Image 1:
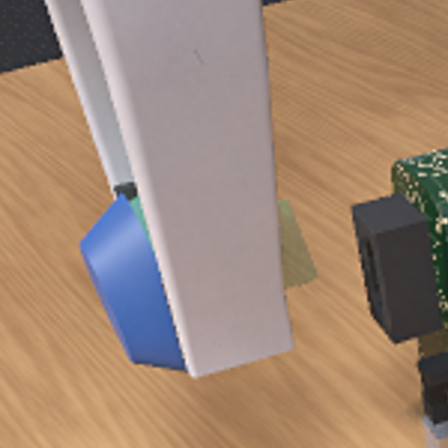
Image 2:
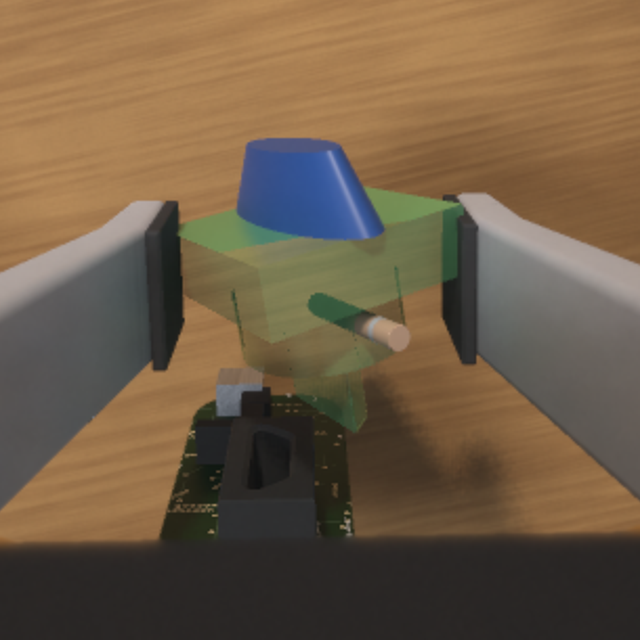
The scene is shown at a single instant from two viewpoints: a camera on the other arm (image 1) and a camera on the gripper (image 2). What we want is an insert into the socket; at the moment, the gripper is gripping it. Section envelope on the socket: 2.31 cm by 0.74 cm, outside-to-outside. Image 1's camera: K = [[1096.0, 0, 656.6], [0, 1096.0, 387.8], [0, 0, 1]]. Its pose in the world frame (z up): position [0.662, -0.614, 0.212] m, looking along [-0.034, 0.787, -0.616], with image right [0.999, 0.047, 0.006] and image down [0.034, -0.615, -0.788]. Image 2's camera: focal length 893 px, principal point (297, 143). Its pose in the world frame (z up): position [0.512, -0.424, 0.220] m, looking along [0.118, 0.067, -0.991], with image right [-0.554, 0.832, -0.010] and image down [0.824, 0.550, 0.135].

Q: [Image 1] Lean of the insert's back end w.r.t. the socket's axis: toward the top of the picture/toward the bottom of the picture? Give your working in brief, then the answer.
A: Tip at (300, 239)
30 mm back along its center line: (180, 279)
If it were straight, that would be at (175, 273)
The difference has a component of 7.5 px toward the bottom of the picture
At about 4.4 px/mm, that's 7.5 / 4.4 = 1.7 mm
Its back end leans asin(1.7 / 30) = 3° that way, so its tip points toward the top of the picture
Final answer: Down
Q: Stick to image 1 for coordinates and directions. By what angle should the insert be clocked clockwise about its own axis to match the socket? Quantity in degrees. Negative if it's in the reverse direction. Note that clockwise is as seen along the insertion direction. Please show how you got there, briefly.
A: Across its tip, its midline runs from (286, 202) to (315, 275)
Matched to the socket, that would run from (293, 204) to (307, 272)
So it's rolled about 29° anticlockwise
Final answer: 29
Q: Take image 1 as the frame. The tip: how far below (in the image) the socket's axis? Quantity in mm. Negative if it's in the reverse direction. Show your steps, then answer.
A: Tip at (300, 239), socket at (371, 276)
Gap along the axis ≈ 12.4 mm
Pushed straight in, it lands at (349, 225)
Its miss has a component of 55.2 px toward the top of the picture
Scale that way ≈ 4.08 px/mm
Offset = 55.2 / 4.08 = 13.5 mm
Final answer: -13.5
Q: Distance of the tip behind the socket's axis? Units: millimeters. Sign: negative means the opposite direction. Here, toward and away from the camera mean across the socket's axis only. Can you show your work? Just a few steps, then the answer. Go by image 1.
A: Image 1: tip at (300, 239), socket at (371, 276)
Image 2: tip at (335, 409), socket at (270, 454)
Let g be the gap along the axis, d the offset away from image 1's camera, and s the offset downward in image 1
s ≈ -13.5 mm
In image 1 it looks 13.3 mm out along the axis: 0.97 g + 0.23 d + 0.01 s = 13.3
In image 2 it looks 11.5 mm across the axis (right is positive): 0.89 d - 0.46 s = 11.5
Solving: g = 12.4 mm, d = 5.9 mm
Final answer: 5.9
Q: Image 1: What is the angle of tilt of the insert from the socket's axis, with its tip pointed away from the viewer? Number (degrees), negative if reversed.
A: 7
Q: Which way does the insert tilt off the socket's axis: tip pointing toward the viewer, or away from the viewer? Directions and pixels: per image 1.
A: Away
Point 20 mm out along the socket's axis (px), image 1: (292, 300)
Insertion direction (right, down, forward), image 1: [0.84, -0.33, 0.43]
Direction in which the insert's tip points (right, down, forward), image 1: [0.76, -0.38, 0.52]
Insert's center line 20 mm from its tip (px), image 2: (316, 299)
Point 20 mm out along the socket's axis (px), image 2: (266, 350)
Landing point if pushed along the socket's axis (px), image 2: (336, 476)
